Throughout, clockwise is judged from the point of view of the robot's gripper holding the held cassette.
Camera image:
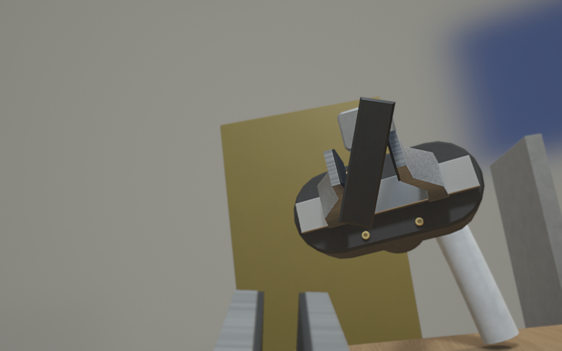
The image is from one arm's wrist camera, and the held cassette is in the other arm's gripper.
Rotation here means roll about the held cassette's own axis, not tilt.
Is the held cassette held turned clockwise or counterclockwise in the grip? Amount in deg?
Counterclockwise, 27°

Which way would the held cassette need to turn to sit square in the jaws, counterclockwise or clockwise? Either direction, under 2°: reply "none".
Clockwise
